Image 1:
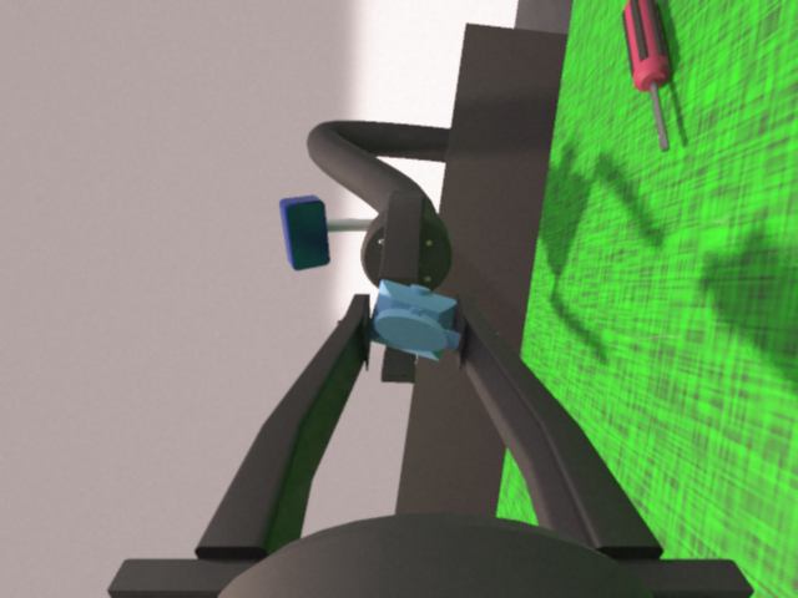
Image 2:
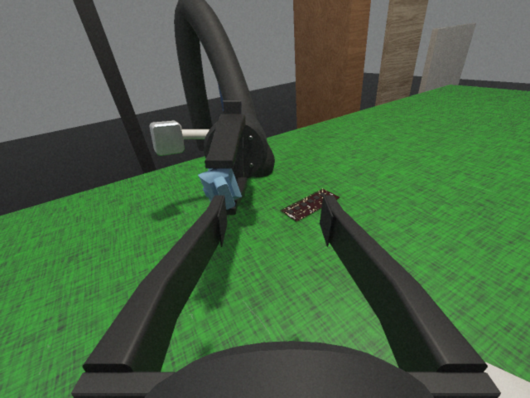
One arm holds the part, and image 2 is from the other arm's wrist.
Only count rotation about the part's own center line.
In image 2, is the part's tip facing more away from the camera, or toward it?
toward
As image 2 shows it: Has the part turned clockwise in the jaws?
no
